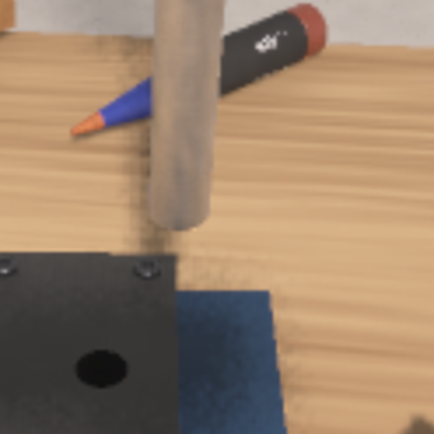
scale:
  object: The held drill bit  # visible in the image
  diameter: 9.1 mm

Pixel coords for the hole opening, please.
(101, 368)

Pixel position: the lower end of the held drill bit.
(178, 216)

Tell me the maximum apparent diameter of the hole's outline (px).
54 px

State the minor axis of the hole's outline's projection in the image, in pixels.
38 px

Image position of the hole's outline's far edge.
(102, 350)

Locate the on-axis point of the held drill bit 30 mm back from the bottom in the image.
(188, 35)

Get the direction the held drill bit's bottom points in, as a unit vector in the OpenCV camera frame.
[0.07, 0.73, 0.68]

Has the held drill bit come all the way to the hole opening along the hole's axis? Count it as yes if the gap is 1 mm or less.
No

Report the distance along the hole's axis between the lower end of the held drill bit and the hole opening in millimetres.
32.0 mm

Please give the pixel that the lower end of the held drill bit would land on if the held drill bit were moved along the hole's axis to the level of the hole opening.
(171, 365)

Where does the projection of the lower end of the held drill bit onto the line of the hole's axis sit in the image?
(99, 220)

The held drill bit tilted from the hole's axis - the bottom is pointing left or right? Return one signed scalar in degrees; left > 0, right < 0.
0

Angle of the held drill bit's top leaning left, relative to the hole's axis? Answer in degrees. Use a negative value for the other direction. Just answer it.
0

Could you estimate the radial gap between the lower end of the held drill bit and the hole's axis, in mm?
12.0 mm
